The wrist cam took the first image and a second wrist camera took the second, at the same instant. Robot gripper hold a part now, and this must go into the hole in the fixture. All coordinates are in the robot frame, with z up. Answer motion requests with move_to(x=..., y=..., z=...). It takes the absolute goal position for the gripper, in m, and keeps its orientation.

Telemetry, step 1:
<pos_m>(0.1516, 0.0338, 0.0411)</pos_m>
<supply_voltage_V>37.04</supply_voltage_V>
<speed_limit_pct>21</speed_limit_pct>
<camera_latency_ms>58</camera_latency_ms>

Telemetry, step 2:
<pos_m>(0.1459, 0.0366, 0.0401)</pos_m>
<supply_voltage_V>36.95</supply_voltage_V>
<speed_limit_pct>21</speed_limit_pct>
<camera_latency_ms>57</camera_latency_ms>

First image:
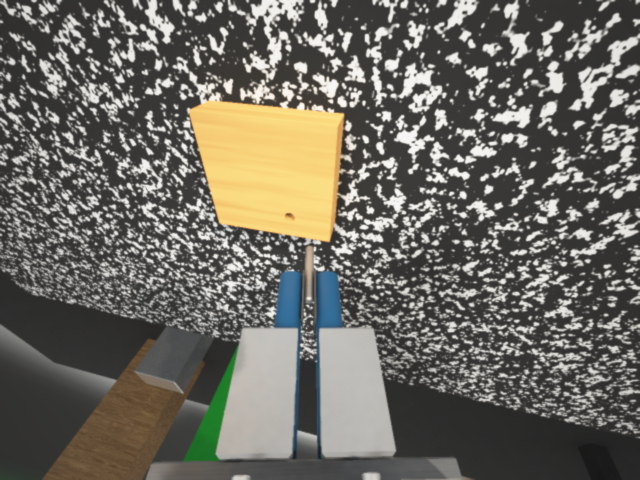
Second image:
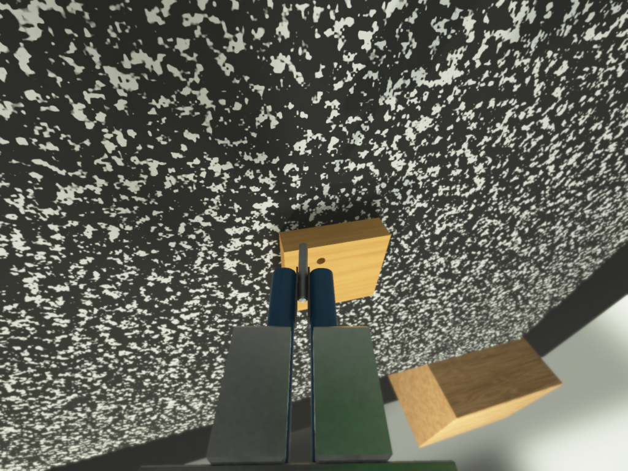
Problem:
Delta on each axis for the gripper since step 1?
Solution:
(-0.0057, 0.0028, -0.0010)
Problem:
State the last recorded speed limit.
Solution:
21%
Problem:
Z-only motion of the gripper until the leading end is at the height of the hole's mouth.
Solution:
move_to(x=0.1459, y=0.0366, z=0.0380)
